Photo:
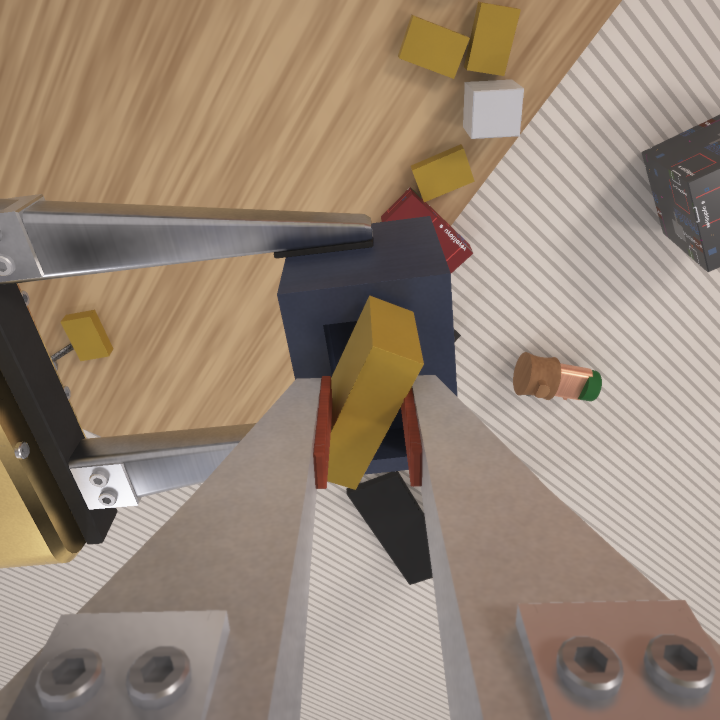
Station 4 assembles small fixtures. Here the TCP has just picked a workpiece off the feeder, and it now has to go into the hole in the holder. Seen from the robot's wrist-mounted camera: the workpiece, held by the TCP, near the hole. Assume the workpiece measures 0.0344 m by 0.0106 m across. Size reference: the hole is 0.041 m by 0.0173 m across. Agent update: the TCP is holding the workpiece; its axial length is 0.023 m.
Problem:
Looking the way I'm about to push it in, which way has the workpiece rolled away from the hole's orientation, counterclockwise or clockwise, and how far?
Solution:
Clockwise, 29.8°.

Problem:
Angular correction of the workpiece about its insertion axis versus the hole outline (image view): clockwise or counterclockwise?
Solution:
counterclockwise

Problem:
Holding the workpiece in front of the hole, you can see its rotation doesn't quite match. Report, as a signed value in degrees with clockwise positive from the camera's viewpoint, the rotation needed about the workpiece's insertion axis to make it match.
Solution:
-29.8 degrees

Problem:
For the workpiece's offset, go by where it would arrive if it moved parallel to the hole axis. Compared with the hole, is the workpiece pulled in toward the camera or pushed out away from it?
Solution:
Pulled in

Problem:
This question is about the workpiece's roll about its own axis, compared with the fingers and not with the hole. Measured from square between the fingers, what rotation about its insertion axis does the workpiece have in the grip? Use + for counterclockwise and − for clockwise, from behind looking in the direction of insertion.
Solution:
-24.1°

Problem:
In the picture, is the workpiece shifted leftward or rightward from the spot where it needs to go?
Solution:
It's shifted leftward.

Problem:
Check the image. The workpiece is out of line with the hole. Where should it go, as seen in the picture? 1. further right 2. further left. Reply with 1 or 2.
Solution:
1

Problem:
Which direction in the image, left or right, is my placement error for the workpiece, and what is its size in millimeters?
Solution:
Left, 1.9 mm
